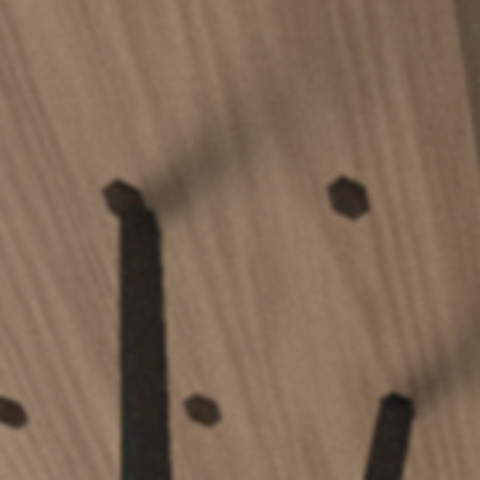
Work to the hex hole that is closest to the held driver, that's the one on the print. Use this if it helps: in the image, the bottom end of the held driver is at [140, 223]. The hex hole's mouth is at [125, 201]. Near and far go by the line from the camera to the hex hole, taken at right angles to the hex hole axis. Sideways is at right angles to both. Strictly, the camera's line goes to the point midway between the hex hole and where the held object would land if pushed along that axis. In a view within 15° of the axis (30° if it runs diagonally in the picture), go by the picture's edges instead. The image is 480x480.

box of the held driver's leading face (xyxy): [119, 202, 160, 243]
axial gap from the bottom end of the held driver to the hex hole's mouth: 1.8 mm
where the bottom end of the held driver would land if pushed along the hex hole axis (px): [143, 215]

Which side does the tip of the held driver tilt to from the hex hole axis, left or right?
left

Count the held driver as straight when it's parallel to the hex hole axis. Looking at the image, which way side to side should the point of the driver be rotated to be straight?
Right

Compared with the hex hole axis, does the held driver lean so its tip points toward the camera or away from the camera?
away

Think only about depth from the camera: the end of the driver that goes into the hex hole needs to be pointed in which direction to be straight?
Toward the camera

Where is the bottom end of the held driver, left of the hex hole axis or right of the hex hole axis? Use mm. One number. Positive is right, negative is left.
2.5

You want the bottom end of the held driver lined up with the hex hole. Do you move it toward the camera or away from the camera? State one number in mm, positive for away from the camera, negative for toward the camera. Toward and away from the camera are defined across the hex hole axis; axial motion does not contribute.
-0.3

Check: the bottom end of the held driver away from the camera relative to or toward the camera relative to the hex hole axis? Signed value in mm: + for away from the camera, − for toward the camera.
0.3
